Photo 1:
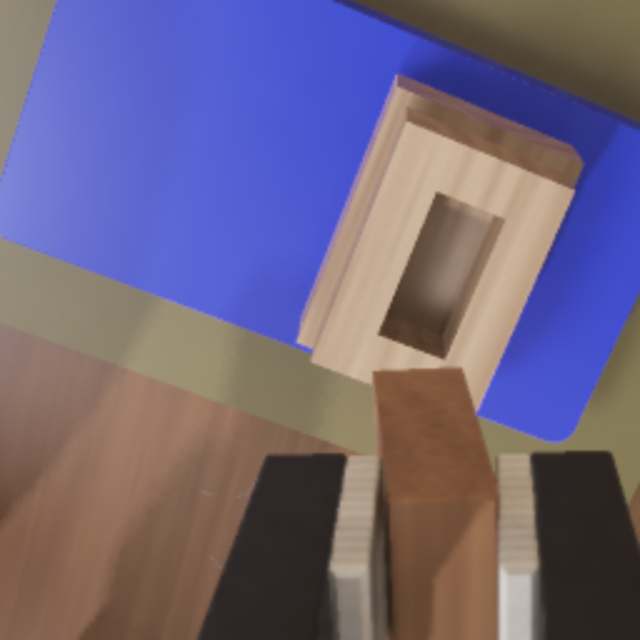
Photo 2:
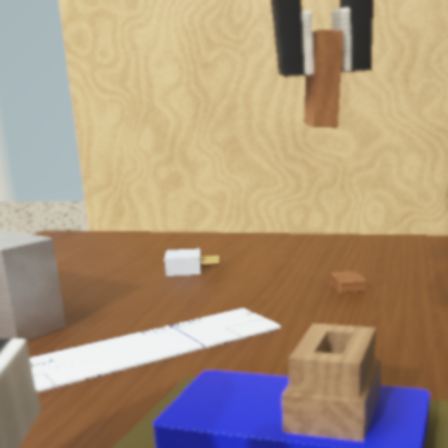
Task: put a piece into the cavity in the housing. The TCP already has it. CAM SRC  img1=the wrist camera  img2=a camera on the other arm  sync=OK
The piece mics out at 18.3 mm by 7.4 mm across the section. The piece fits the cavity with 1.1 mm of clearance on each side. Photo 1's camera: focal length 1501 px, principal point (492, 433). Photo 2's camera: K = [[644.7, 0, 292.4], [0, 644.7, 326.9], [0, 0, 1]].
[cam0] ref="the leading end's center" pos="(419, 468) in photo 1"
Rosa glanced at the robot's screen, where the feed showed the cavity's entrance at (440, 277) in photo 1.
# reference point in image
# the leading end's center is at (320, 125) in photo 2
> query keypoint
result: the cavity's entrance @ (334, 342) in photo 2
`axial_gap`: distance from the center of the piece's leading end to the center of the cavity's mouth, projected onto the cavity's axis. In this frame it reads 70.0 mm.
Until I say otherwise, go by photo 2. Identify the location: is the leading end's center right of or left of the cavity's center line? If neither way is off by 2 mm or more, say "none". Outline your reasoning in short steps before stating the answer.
Leading end at (320, 125), cavity at (334, 342)
Gap along the axis ≈ 70.0 mm
Pushed straight in, it lands at (321, 340)
Its miss has a component of 12.4 px left
Scale that way ≈ 2.95 px/mm
Offset = 12.4 / 2.95 = 4.2 mm
Final answer: left

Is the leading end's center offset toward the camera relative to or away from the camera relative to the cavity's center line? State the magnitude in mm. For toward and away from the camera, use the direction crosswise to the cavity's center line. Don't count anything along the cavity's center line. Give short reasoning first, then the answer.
Photo 2: leading end at (320, 125), cavity at (334, 342)
Photo 1: leading end at (419, 468), cavity at (440, 277)
Let g be the gap along the axis, d the offset away from photo 2's camera, and s the offset to the right in photo 2
s ≈ -4.2 mm
In photo 2 it looks 65.7 mm out along the axis: 0.93 g + 0.36 d = 65.7
In photo 1 it looks 15.8 mm out along the axis: 0.26 g - 0.93 d + 0.27 s = 15.8
Solving: g = 70.1 mm, d = 1.4 mm
Final answer: 1.4 mm away

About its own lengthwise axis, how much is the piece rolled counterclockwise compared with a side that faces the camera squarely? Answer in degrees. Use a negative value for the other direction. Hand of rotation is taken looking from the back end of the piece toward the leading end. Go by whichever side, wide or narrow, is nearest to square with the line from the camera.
10

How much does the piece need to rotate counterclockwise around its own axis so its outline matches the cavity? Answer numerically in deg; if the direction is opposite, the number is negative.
-23

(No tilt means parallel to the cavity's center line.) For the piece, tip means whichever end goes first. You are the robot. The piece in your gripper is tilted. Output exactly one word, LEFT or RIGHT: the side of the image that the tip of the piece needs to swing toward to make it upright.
RIGHT

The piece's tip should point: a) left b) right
b
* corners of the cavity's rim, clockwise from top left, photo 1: (436, 191), (505, 219), (445, 360), (377, 334)
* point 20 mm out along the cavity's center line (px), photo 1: (446, 321)
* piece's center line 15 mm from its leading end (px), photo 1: (434, 547)
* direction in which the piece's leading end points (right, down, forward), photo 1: [-0.12, -0.37, 0.92]
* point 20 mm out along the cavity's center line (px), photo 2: (334, 285)
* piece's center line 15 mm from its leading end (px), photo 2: (322, 72)
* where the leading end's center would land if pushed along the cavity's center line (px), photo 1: (409, 263)
